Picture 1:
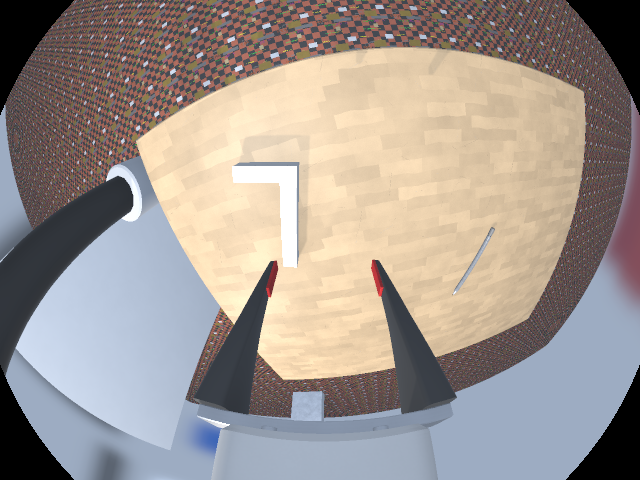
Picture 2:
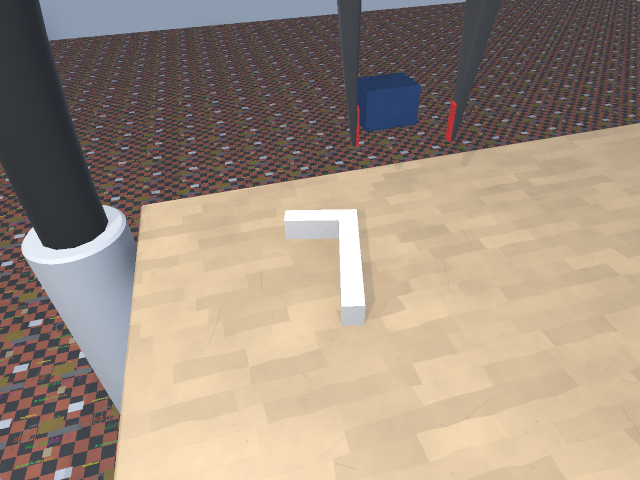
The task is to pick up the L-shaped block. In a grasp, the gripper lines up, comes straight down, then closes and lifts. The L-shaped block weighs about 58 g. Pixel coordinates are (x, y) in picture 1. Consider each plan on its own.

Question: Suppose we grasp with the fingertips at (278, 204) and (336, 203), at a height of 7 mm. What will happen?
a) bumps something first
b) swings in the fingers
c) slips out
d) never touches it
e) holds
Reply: e

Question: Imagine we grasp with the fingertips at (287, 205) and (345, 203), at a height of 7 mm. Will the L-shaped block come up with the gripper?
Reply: No.

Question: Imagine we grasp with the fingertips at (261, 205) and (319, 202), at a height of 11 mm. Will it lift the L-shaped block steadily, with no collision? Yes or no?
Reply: Yes
